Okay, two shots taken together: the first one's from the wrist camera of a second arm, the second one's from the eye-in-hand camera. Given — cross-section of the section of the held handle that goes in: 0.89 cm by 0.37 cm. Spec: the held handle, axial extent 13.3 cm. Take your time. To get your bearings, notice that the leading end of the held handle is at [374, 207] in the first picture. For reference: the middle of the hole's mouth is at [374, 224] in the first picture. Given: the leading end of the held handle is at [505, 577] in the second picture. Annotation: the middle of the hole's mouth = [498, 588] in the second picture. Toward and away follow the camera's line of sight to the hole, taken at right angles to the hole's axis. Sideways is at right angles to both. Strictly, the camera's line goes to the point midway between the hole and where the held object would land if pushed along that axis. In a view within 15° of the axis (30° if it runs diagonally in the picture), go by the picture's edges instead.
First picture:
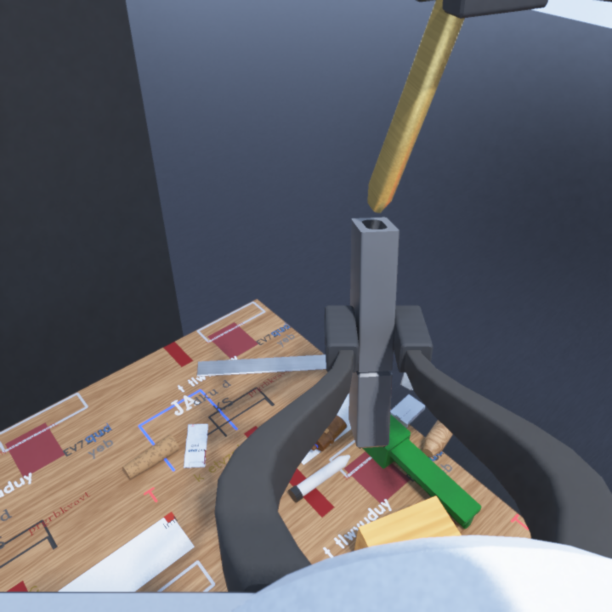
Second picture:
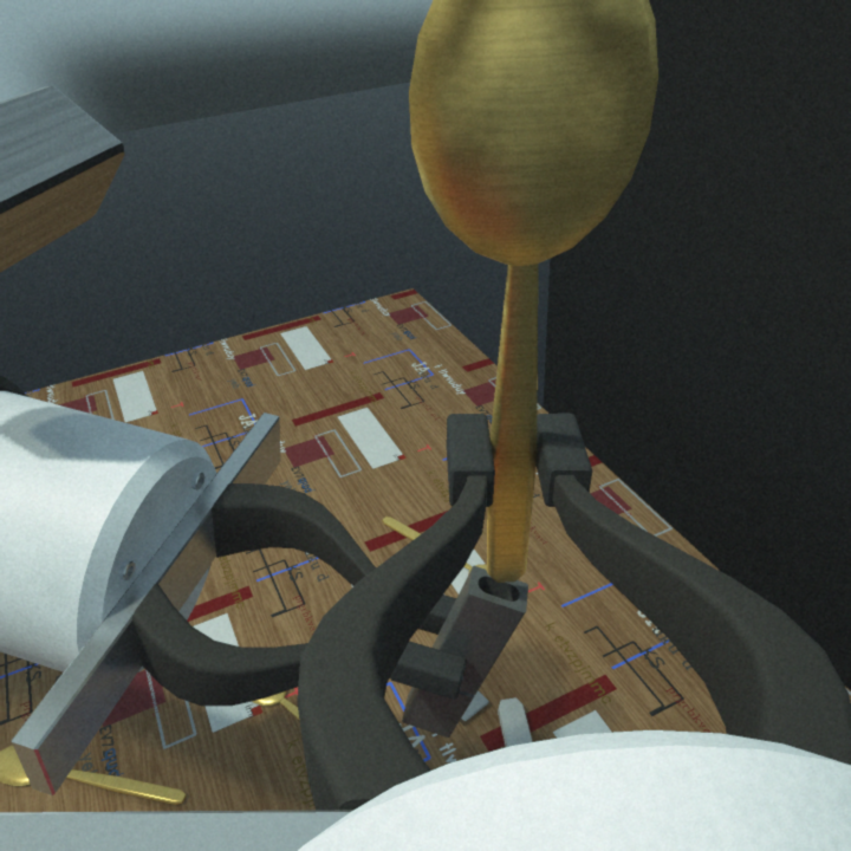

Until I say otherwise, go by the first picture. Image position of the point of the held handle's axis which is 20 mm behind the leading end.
[405, 125]
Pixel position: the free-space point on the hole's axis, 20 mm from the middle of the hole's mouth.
[376, 137]
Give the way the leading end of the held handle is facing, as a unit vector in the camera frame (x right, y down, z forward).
[-0.26, 0.77, 0.59]
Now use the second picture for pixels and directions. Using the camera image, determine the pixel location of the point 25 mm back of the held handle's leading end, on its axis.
[509, 519]
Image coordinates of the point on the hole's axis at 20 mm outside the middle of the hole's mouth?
[530, 532]
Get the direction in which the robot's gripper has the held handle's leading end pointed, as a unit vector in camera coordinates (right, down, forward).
[0.06, 0.63, 0.78]
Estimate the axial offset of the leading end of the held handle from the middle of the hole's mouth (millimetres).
4.1 mm
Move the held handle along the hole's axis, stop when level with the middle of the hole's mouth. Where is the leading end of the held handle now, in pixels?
[499, 588]
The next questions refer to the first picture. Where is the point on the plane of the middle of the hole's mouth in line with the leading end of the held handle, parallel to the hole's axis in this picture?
[373, 224]
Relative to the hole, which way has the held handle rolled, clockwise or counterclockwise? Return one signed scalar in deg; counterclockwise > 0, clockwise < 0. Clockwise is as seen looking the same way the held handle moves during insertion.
12.9
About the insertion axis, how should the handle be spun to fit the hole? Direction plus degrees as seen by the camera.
CW 12.9°
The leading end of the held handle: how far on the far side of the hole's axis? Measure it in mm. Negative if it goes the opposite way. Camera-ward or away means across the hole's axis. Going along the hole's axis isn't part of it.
0.2
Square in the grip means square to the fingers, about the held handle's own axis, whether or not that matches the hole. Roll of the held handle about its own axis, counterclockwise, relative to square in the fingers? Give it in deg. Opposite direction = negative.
0.5
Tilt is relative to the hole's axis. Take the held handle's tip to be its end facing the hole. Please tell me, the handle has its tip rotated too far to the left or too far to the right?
Too far to the left.
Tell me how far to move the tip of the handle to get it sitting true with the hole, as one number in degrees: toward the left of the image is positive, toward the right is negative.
-17.8°
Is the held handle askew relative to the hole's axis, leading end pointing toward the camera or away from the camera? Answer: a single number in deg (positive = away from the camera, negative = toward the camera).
13.6
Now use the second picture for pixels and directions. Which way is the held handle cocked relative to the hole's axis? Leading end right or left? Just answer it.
right
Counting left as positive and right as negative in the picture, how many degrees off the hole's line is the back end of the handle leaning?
11.7°
